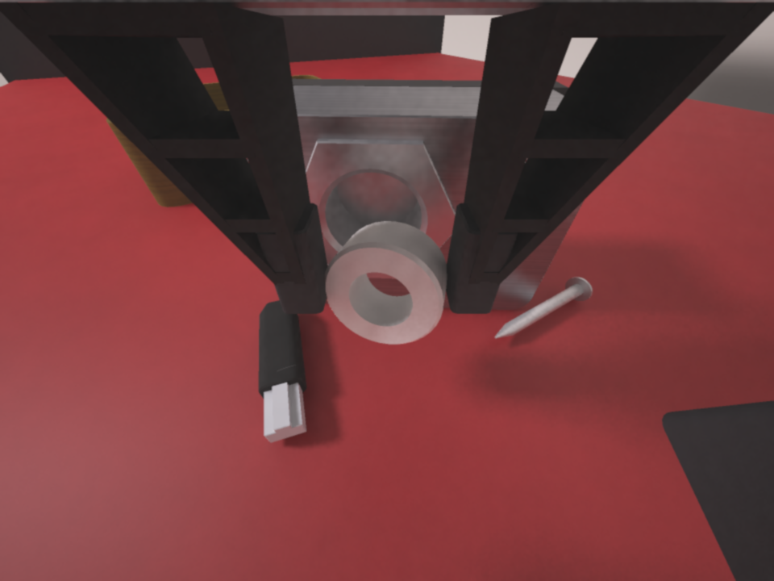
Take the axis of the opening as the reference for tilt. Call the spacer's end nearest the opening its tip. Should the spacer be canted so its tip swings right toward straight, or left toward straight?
Left
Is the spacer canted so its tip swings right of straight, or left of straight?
Right
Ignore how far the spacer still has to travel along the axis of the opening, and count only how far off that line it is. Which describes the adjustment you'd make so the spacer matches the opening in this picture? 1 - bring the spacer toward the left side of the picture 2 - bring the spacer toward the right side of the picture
1
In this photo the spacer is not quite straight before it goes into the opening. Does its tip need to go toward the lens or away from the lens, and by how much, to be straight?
Toward the lens, 9°
